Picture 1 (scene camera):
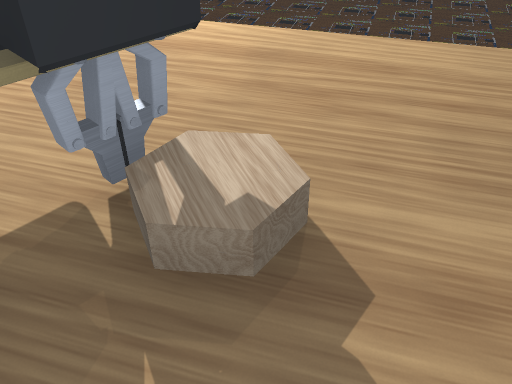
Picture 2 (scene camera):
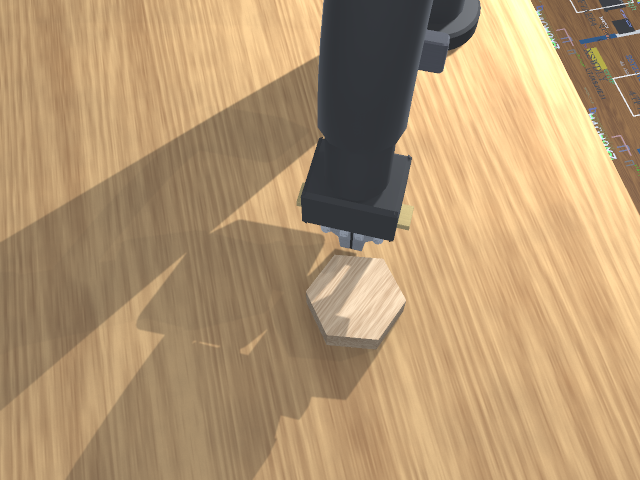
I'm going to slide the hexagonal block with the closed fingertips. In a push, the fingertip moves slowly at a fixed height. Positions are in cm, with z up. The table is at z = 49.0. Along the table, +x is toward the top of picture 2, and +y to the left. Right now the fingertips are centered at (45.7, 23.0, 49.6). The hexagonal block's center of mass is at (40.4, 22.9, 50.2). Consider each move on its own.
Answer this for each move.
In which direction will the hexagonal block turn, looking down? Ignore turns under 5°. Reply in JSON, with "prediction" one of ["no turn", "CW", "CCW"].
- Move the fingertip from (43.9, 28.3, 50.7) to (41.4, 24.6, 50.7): {"prediction": "no turn"}
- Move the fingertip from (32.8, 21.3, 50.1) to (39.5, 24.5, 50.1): {"prediction": "CW"}
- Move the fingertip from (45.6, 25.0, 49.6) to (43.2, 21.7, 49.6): {"prediction": "CW"}
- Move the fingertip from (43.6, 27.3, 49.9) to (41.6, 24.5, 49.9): {"prediction": "no turn"}
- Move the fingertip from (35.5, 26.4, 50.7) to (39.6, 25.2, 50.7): {"prediction": "CW"}
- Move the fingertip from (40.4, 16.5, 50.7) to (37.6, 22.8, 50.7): {"prediction": "CW"}
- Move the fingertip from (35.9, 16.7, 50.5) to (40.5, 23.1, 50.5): {"prediction": "no turn"}
